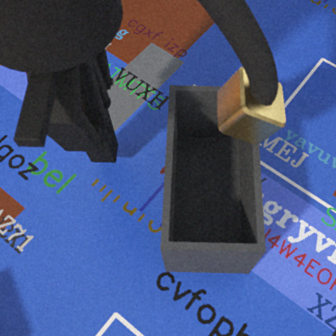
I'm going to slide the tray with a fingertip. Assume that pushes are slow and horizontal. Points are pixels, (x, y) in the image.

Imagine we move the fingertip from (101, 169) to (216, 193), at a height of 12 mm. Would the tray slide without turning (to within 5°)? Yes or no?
Yes

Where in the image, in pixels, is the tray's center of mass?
(209, 183)
